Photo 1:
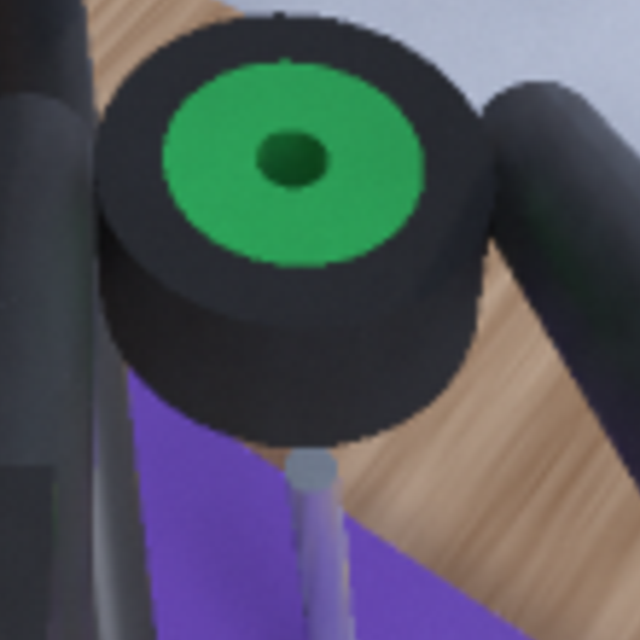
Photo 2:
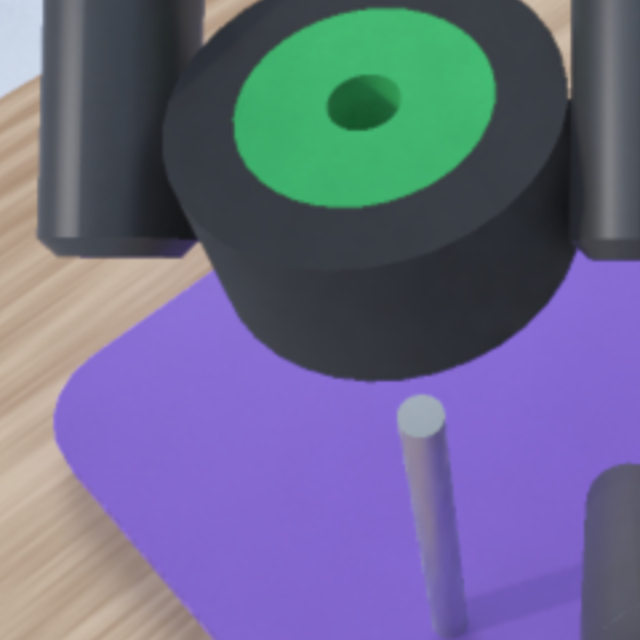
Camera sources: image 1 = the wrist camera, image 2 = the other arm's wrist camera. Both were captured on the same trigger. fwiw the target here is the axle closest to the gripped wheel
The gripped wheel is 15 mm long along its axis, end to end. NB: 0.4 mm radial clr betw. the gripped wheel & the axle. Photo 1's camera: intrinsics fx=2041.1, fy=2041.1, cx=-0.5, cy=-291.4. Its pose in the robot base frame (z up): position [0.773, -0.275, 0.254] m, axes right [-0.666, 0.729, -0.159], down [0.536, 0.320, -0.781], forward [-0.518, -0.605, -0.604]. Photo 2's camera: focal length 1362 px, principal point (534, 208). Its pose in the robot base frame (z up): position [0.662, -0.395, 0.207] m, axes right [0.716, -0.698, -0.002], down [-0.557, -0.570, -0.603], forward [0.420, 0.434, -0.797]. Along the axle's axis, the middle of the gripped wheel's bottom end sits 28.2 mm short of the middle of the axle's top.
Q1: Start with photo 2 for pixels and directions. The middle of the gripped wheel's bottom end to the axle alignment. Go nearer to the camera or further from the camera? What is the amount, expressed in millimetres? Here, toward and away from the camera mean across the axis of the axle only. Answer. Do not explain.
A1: 1.5 mm nearer
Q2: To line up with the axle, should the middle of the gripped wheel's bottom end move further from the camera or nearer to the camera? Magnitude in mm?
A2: 1.5 mm nearer
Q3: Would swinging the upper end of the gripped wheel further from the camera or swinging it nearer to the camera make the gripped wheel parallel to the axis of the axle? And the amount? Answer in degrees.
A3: 1° nearer
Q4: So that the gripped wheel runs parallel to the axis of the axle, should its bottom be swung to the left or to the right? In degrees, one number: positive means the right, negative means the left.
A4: -6
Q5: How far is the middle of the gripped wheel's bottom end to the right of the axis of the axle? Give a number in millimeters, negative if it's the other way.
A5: 0.6
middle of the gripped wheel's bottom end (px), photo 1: (286, 286)
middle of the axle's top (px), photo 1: (311, 468)
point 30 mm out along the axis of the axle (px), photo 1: (285, 254)
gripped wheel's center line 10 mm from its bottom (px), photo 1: (290, 203)
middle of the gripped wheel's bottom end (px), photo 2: (401, 228)
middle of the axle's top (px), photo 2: (420, 415)
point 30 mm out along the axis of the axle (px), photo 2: (394, 231)
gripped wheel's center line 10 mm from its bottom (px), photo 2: (377, 148)
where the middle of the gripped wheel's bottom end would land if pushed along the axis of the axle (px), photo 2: (424, 400)
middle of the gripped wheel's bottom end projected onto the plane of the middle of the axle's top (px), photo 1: (310, 485)
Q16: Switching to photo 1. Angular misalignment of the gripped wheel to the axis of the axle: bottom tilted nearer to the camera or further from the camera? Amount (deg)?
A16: 0°
